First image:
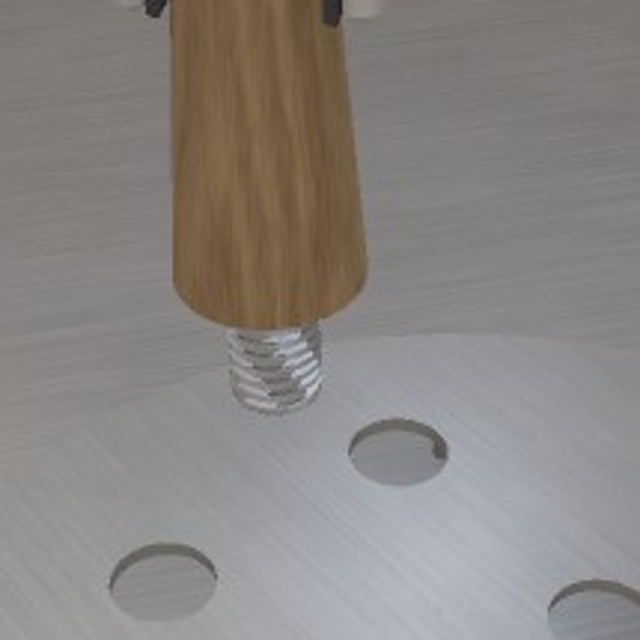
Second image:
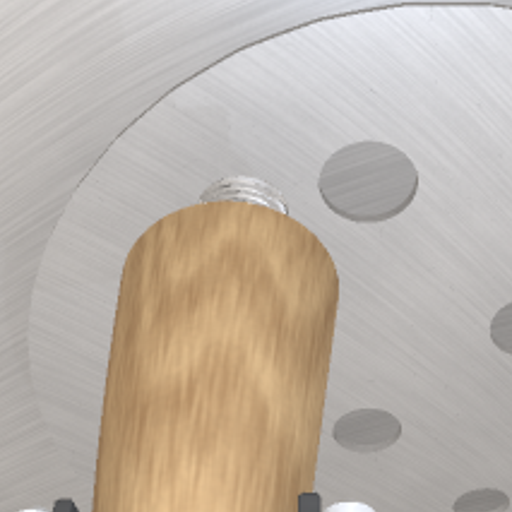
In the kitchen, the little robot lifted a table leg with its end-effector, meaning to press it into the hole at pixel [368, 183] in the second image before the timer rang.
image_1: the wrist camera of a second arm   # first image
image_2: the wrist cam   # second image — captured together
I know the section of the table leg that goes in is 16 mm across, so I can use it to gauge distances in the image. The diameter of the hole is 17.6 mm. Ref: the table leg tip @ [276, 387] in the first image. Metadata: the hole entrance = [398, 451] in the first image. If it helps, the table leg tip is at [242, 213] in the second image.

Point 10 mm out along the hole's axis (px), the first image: [401, 406]
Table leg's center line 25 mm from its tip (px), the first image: [269, 258]
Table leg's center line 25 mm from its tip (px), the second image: [227, 302]
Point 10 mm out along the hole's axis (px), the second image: [373, 209]
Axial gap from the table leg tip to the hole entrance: 11.2 mm
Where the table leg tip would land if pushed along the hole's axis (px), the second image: [245, 183]
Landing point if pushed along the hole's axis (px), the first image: [278, 437]
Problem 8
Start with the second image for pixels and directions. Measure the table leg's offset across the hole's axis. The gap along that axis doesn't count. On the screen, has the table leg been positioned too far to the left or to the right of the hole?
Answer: It has been positioned too far to the left.
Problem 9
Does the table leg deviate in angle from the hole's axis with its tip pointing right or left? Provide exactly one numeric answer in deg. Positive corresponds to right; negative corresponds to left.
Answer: +1
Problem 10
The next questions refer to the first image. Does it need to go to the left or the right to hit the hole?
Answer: right
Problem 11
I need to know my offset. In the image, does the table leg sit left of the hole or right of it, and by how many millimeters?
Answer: Left of it, 21.2 mm
